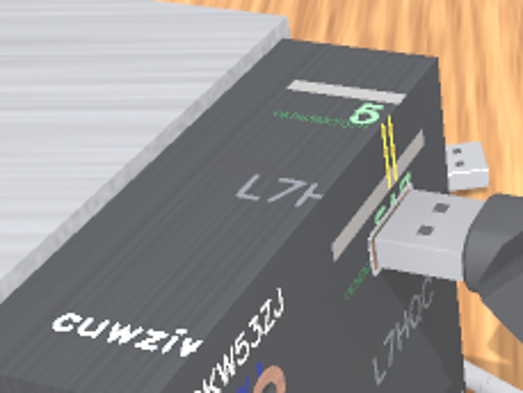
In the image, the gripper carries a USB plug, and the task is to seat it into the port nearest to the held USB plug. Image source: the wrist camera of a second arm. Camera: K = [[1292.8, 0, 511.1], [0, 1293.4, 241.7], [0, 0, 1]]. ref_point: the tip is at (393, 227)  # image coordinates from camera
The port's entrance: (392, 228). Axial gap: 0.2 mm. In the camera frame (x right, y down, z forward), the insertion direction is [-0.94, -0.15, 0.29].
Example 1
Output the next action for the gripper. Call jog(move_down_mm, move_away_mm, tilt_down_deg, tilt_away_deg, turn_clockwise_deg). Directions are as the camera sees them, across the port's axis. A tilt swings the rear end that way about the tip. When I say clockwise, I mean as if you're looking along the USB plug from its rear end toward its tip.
jog(0.2, 0.1, 0, 0, 0)
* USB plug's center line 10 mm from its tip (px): (466, 238)
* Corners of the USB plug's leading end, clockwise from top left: (410, 187), (413, 216), (376, 267), (372, 238)
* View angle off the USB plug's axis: 68°
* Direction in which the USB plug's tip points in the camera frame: [-0.94, -0.15, 0.29]
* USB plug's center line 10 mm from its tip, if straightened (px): (466, 239)
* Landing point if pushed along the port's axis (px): (392, 226)
